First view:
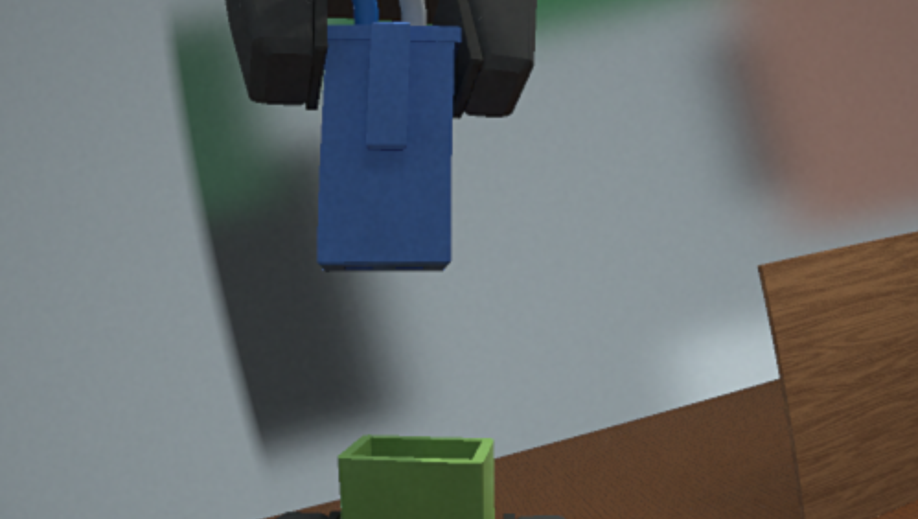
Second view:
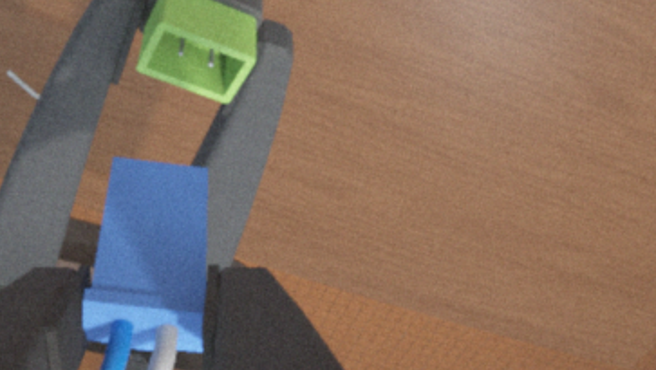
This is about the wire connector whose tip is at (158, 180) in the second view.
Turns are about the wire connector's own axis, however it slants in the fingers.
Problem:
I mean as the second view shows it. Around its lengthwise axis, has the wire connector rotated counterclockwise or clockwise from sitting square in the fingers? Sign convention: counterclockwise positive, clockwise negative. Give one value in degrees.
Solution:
-10.7
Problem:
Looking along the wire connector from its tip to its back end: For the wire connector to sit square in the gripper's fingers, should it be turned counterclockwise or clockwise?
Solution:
clockwise
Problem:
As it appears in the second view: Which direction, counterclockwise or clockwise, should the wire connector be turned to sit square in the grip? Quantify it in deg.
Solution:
counterclockwise, 10.7 degrees
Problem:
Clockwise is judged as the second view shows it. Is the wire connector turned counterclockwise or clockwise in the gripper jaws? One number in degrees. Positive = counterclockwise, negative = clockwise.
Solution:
-10.7
